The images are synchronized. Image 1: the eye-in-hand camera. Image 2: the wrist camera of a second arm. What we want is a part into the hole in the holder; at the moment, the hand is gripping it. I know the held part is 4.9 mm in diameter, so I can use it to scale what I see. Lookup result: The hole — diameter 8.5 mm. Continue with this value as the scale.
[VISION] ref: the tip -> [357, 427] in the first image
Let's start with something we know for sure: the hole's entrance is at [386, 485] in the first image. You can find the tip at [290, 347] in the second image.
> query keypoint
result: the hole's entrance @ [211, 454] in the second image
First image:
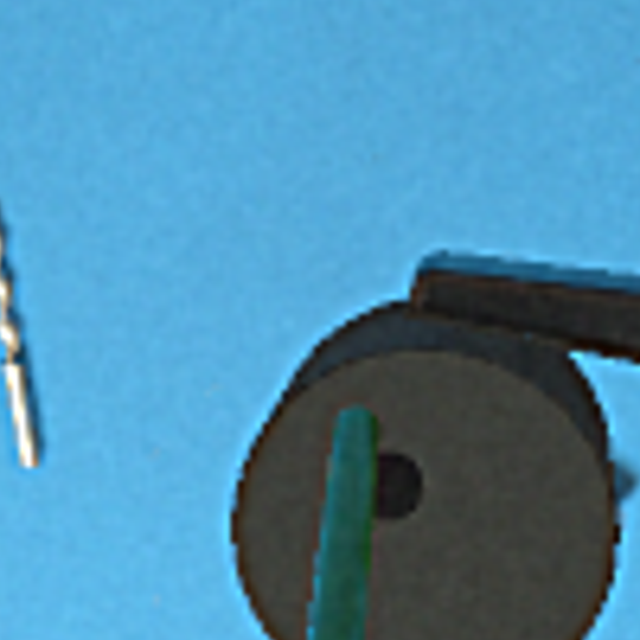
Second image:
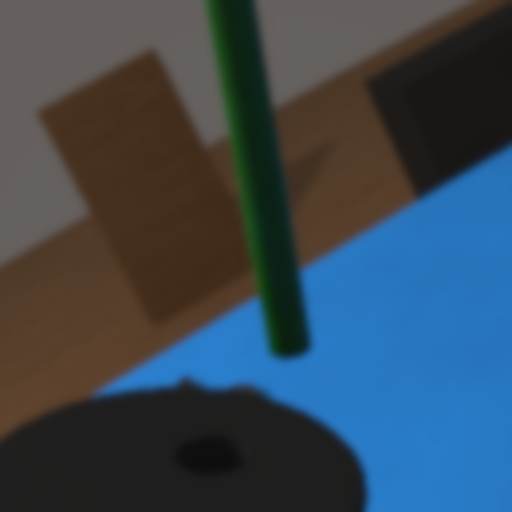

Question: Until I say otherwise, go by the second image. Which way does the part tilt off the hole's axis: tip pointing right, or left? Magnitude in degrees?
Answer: right, 8 degrees

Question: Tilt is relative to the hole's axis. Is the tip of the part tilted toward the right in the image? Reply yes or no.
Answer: yes

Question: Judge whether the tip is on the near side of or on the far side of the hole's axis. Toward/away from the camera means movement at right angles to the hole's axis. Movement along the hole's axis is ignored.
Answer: far side

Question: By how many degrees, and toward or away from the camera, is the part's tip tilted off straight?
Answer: 4 degrees, away from the camera.

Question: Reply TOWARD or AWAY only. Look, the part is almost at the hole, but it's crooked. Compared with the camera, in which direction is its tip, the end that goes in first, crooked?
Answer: AWAY

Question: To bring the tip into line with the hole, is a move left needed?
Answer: yes

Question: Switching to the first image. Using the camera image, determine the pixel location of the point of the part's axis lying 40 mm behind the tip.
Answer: [340, 593]

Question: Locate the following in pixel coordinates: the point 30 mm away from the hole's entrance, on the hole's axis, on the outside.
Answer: [362, 564]

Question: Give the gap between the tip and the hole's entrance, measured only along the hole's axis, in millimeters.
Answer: 11.4 mm

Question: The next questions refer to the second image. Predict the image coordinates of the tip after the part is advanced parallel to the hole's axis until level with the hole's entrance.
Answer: [291, 436]

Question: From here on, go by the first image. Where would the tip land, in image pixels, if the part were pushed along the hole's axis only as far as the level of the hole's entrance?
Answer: [366, 404]
